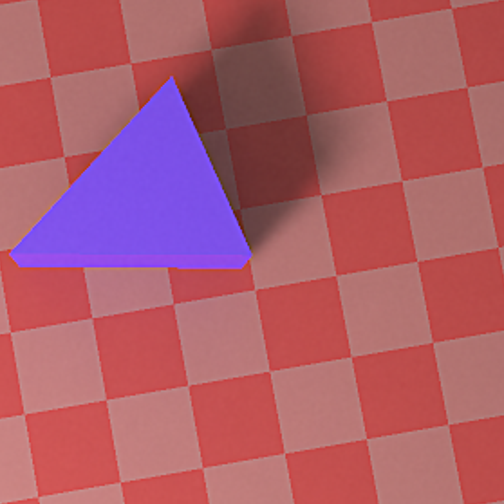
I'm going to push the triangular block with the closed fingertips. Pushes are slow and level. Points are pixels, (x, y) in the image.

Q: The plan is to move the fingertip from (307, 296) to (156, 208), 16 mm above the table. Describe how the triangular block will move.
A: It slides along with almost no turn.
